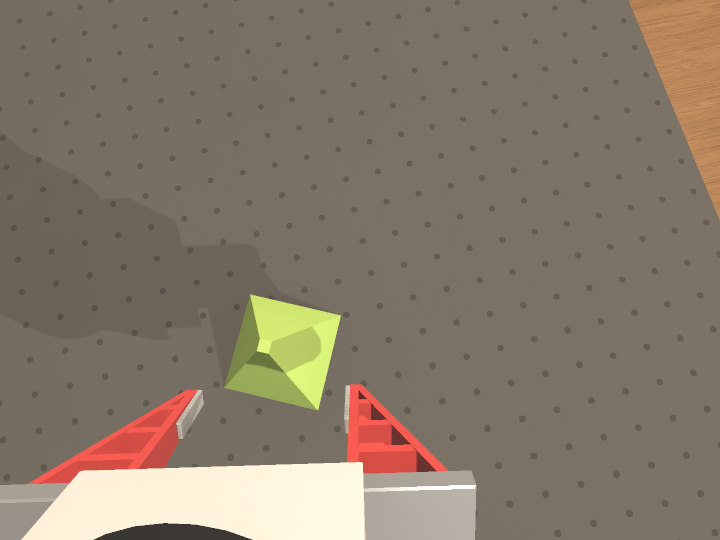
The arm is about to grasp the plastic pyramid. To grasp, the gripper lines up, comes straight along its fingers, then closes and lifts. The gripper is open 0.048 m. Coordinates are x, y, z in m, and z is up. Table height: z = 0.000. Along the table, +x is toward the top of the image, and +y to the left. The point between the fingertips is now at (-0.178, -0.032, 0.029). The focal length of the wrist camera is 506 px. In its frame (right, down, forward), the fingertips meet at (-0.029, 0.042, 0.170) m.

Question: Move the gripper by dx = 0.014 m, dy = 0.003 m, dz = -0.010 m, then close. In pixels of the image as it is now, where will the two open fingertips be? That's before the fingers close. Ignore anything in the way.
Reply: (204, 356) and (337, 352)

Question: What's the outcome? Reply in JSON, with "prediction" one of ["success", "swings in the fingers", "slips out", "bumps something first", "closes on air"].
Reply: {"prediction": "success"}
